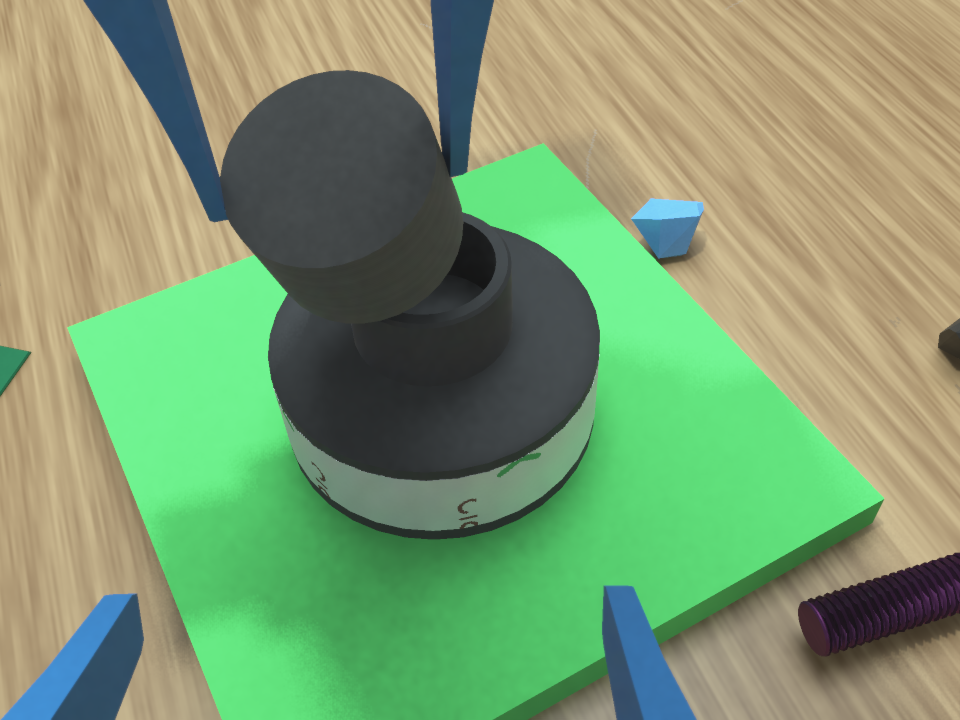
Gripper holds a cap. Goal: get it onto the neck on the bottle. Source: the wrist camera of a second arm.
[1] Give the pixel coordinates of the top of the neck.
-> (426, 262)
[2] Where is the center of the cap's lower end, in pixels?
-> (366, 232)
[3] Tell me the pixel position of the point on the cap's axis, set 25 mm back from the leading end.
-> (328, 168)
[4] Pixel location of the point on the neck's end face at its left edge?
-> (344, 273)
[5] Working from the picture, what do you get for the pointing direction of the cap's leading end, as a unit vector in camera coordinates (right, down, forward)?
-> [0.16, 0.33, 0.93]
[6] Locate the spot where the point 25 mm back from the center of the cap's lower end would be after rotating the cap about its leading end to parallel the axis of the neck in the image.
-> (349, 130)
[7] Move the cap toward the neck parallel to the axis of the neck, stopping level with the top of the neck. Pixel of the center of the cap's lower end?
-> (371, 267)
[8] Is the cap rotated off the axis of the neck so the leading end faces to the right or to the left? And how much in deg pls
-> Right, 10°
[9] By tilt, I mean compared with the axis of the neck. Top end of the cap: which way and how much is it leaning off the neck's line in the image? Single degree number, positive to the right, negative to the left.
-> -10°
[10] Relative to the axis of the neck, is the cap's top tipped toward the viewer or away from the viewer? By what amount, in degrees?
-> Toward, 19°
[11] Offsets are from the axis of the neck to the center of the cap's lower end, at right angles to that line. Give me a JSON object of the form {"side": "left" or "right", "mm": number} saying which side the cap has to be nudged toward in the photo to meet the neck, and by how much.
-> {"side": "right", "mm": 11.3}
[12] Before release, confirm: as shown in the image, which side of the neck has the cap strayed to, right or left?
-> Left
